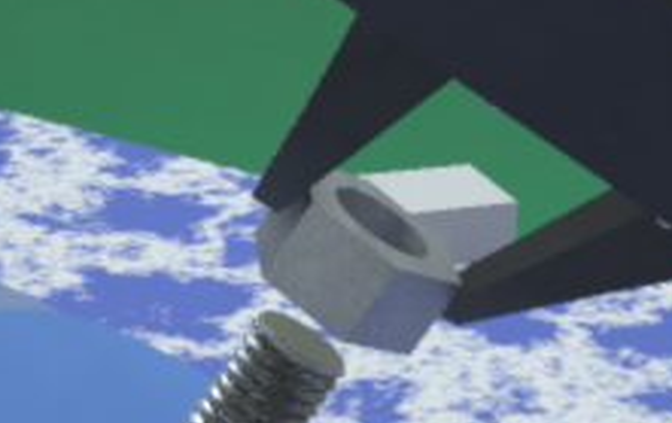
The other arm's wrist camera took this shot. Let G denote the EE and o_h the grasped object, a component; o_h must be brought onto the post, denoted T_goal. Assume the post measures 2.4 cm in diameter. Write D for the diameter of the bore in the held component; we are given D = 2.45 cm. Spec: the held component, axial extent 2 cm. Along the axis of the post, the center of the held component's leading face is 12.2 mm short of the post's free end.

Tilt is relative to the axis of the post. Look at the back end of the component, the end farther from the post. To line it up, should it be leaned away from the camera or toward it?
Away

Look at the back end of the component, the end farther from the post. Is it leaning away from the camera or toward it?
Toward it

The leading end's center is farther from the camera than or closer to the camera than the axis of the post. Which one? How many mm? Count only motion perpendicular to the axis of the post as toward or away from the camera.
Hard to tell from this view: probably between 7.0 mm closer and 4.0 mm farther. I'd look again from closer, or from another side.
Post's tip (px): (304, 340)
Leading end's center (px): (330, 294)
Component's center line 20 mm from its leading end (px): (381, 223)
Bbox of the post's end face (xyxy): [263, 310, 344, 370]
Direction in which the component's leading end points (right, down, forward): [-0.57, 0.75, 0.35]
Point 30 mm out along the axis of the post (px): (379, 231)
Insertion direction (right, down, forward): [-0.57, 0.78, 0.27]
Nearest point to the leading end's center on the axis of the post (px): (334, 296)
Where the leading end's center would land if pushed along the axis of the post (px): (300, 337)
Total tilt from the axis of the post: 5°
